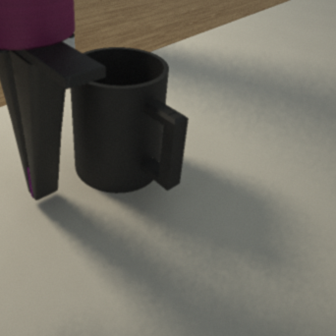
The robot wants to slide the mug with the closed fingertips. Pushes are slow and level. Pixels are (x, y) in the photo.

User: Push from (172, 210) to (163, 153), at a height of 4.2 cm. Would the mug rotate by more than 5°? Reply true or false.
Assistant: true
